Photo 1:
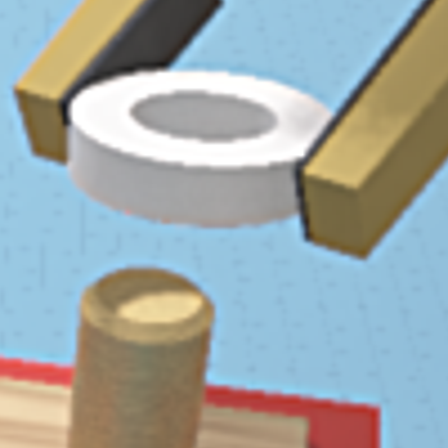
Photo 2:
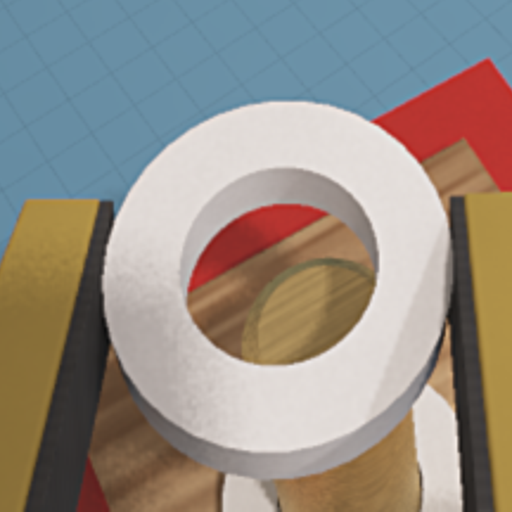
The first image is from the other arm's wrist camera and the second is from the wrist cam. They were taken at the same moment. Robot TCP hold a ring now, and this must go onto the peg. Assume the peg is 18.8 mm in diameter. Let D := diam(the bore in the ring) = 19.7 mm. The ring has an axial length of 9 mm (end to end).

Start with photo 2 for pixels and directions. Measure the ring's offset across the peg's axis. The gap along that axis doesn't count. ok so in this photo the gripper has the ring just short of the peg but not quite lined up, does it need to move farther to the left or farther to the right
farther to the right
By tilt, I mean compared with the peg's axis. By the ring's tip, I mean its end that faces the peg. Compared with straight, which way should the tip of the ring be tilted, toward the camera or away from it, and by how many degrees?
Toward the camera, 5.3°
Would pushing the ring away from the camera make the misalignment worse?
No
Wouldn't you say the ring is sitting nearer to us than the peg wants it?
Yes
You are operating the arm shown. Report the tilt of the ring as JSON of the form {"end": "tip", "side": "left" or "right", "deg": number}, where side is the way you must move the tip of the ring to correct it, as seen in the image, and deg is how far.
{"end": "tip", "side": "right", "deg": 3.0}
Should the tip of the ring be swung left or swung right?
It should be swung right.
